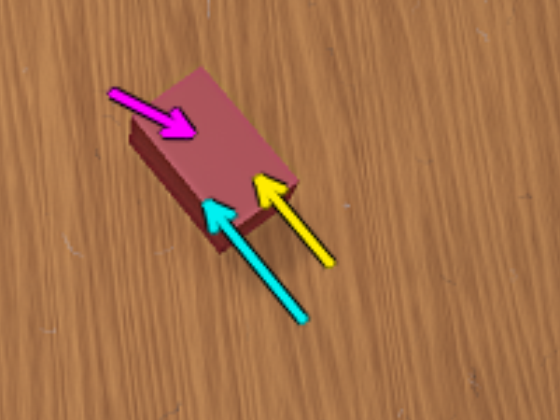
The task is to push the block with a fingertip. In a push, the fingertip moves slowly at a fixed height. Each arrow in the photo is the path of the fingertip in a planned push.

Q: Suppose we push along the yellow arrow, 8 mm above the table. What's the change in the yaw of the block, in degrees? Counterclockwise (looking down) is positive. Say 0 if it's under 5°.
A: 13
